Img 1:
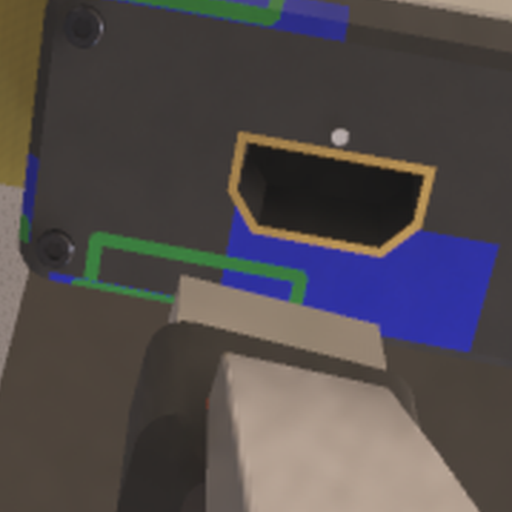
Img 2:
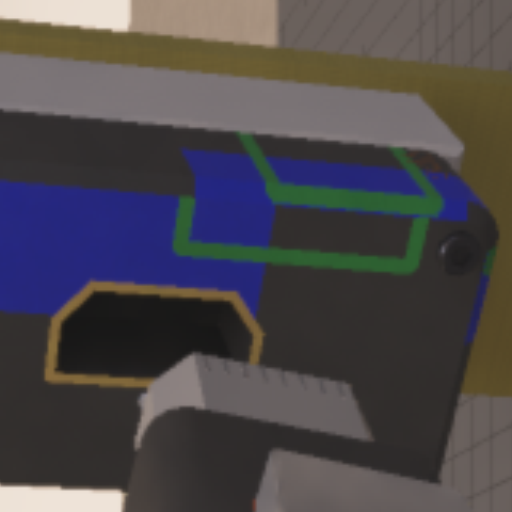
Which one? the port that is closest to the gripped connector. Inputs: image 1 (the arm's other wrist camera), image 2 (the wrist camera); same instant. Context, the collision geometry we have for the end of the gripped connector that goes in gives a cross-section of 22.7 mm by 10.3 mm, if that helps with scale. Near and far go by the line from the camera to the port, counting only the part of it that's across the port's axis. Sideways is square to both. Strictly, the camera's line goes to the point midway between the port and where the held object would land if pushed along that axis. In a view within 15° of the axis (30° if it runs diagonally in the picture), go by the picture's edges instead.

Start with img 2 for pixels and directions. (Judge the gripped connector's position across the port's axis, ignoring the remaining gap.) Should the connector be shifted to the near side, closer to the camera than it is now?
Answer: No

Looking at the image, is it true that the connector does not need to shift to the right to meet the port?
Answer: Yes

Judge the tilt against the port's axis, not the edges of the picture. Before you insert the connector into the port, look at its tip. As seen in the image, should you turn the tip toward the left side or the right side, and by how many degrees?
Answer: The left side, 4 degrees

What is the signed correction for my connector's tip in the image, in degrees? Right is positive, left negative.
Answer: -4°

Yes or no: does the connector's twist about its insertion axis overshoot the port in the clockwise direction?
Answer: Yes
